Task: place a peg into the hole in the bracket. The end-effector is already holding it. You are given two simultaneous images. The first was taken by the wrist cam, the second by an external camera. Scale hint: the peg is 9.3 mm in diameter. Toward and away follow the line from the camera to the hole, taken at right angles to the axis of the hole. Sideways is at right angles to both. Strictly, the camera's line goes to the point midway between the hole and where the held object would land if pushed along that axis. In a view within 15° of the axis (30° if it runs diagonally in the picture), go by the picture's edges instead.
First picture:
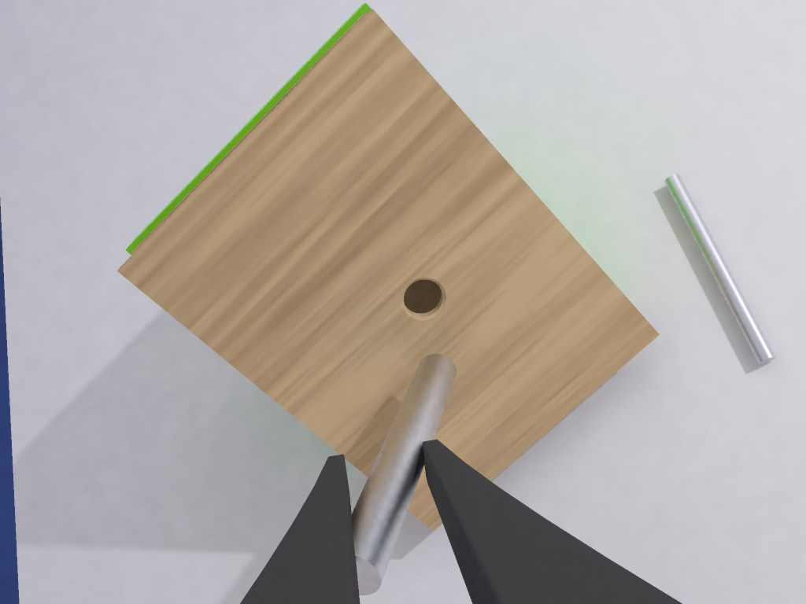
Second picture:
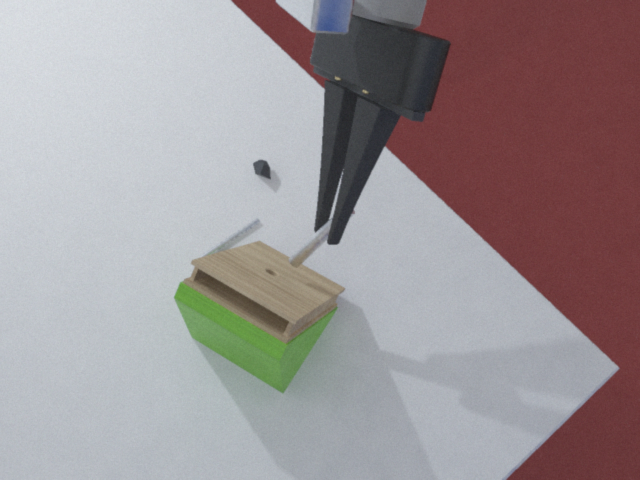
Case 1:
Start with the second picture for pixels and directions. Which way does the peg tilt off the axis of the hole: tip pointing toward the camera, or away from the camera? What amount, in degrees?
away, 16°
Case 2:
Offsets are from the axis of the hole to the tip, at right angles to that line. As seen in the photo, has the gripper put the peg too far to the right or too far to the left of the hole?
It has put it too far to the right.
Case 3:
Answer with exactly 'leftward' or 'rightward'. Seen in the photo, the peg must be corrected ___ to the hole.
leftward
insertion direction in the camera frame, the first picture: [-0.13, -0.34, 0.93]
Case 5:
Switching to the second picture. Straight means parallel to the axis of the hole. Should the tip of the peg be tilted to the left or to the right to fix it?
The tip should be tilted to the right.
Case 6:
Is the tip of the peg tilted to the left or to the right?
The tip is tilted to the left.
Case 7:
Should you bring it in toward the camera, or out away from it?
In toward the camera
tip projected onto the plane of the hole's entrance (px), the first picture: (430, 352)
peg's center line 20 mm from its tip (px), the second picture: (310, 246)
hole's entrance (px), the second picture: (272, 272)
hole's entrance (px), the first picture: (423, 299)
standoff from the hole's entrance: 10.5 mm
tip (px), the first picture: (437, 370)
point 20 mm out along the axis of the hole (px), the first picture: (438, 329)
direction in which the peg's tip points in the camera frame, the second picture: [-0.64, 0.61, 0.46]
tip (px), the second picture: (293, 262)
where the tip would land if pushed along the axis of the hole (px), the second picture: (288, 275)
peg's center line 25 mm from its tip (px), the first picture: (411, 434)
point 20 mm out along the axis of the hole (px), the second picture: (282, 248)
